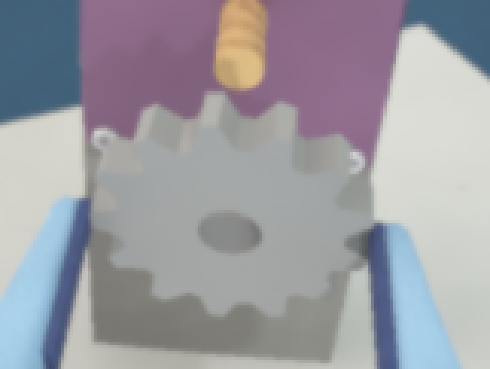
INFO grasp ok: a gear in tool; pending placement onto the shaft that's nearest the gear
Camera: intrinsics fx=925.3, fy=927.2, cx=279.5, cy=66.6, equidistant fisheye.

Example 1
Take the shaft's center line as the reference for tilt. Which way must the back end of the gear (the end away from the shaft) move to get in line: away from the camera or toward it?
Toward it

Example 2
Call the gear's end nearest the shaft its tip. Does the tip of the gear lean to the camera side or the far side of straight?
It leans to the camera side, by 5°.

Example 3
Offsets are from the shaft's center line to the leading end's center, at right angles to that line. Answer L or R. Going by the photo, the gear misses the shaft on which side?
R

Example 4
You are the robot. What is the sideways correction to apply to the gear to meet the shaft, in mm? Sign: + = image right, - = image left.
-1 mm

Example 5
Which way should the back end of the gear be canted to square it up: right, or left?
It should be canted right.
